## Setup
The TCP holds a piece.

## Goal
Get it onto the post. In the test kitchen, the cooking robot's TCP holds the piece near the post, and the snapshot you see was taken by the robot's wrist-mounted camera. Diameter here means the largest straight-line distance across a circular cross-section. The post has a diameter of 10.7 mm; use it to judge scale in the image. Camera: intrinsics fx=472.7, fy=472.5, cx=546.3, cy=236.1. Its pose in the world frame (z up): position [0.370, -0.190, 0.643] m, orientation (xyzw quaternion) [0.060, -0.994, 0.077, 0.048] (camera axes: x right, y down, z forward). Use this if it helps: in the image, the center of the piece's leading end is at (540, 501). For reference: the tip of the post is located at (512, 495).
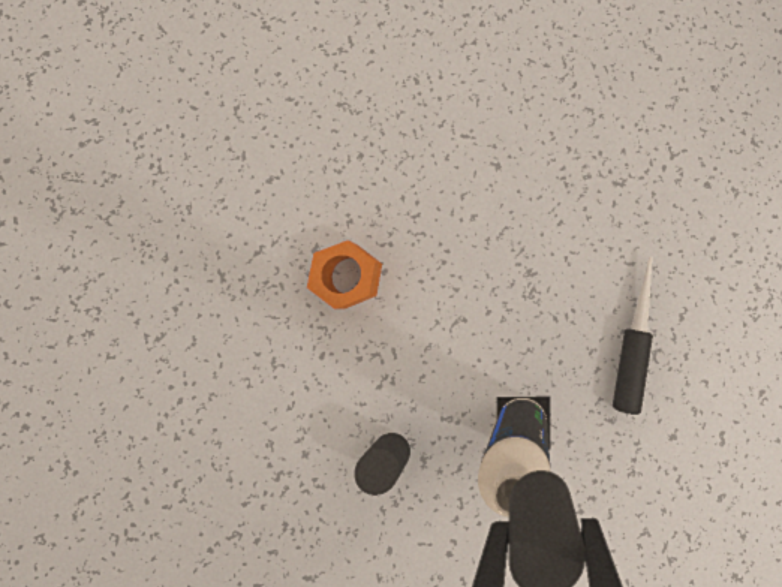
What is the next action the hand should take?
Swing the piece's back end 4 deg to the left and 4 deg toward the viewer, pivoting on its leading end. Shift the piece 7.7 mm to the left. Then push it straight on.
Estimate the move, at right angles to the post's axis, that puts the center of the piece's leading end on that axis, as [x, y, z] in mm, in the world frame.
[7.7, 1.0, -0.7]
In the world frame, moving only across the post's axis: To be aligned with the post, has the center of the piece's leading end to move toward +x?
Yes
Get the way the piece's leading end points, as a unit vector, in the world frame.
[-0.02, -0.08, -1.00]
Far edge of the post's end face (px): (510, 516)
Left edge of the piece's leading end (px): (508, 501)
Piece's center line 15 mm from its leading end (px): (544, 533)
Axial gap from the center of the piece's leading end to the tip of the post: 4.9 mm
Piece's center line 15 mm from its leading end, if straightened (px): (540, 527)
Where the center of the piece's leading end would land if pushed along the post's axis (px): (540, 494)
